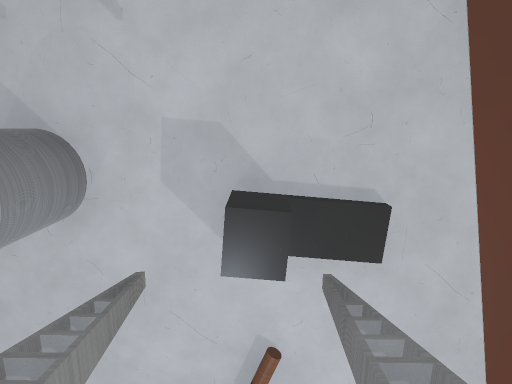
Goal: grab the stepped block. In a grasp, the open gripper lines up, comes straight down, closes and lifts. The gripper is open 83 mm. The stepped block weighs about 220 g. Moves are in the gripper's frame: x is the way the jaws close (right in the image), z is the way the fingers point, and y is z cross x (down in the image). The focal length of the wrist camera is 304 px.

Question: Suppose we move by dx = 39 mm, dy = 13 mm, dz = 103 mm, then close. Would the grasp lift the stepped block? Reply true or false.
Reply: false

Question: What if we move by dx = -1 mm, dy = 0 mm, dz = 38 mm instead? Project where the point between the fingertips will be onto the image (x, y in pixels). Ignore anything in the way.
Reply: [237, 248]

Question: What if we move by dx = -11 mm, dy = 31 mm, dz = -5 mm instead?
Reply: [210, 344]

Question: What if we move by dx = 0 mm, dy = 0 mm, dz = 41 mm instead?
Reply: [238, 246]

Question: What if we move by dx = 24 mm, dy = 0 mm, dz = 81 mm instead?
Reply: [274, 226]

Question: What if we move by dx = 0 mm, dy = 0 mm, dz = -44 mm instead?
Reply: [223, 347]

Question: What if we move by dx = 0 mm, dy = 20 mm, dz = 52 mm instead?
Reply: [239, 269]

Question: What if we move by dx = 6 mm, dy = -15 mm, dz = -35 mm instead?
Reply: [244, 290]
